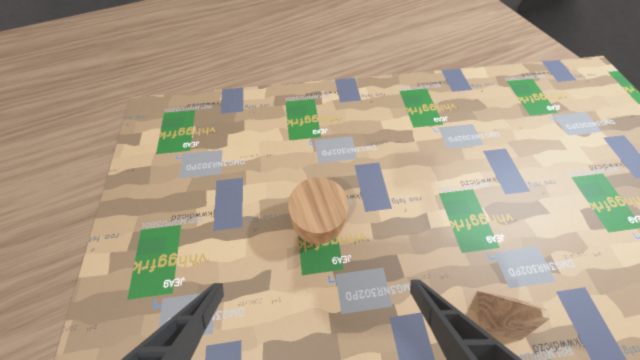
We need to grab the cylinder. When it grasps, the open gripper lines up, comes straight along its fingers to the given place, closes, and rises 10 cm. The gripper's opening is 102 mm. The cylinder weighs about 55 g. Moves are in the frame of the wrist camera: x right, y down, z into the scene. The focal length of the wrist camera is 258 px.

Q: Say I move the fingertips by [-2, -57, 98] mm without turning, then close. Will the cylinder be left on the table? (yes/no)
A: yes

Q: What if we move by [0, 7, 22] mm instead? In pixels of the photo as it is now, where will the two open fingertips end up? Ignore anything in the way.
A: [236, 285] and [397, 282]

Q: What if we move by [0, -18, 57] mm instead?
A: [251, 234] and [384, 232]

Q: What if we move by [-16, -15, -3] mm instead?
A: [192, 262] and [383, 259]

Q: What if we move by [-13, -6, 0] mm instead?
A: [199, 278] and [386, 274]
